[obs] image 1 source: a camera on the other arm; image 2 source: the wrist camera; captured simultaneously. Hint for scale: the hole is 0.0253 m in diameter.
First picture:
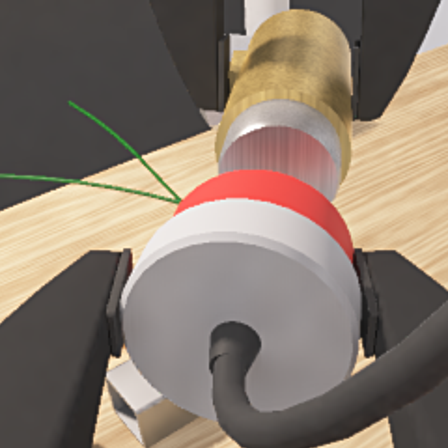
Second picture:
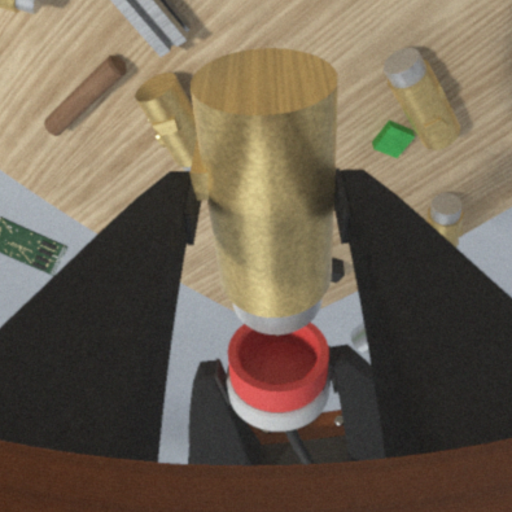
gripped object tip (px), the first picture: (278, 179)
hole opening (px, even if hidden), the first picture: (259, 255)
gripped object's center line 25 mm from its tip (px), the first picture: (287, 125)
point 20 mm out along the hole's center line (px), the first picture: (273, 202)
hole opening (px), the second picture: (278, 350)
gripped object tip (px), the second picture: (277, 300)
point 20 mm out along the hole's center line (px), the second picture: (277, 309)
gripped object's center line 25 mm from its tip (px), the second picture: (273, 238)
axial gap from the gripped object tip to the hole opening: 26 mm
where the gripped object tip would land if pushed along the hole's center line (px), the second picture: (278, 355)
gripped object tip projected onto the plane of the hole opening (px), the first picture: (259, 245)
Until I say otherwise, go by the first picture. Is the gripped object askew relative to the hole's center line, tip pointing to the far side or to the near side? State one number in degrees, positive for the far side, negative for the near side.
4
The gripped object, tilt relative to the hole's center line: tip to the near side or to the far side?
far side
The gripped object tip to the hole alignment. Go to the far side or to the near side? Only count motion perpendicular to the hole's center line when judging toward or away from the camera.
far side
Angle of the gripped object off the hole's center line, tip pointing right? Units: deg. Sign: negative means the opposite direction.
3
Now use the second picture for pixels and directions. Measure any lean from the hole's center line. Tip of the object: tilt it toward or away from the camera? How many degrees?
Toward, 4°
